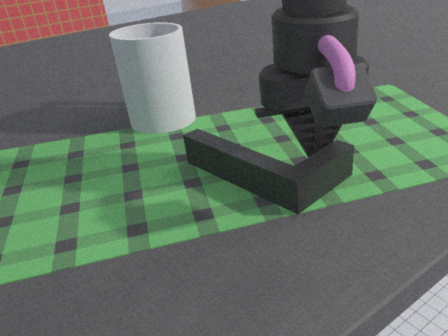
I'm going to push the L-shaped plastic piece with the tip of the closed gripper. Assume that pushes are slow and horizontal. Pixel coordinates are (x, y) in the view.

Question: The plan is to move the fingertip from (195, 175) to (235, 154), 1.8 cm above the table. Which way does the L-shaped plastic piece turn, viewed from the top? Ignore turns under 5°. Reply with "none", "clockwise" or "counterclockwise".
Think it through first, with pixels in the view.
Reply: In the view, it goes mostly right.
The center of mass is at (267, 168).
The push's line passes above the center of mass.
Pushing right, above the center of mass, turns it clockwise.
Answer: clockwise
